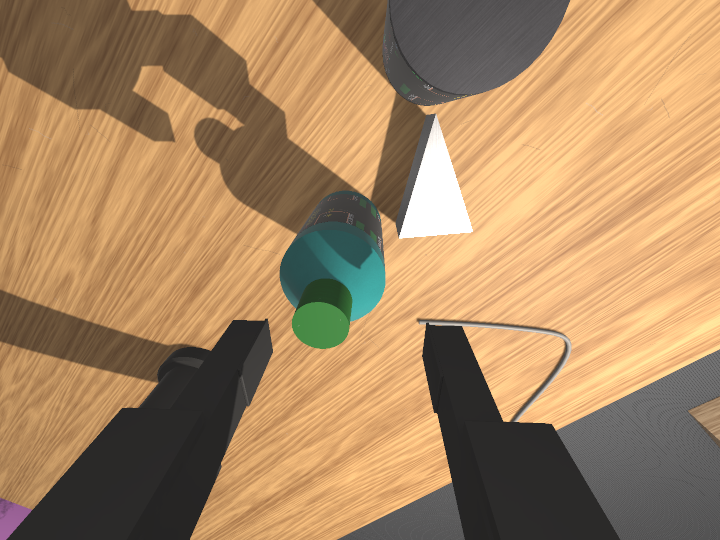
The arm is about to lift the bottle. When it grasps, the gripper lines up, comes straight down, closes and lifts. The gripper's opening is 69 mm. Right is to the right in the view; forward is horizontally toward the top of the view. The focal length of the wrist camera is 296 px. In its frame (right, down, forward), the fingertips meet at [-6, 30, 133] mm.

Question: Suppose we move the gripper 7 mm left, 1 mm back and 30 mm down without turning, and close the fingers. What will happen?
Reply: It's held firmly, and lifts cleanly.
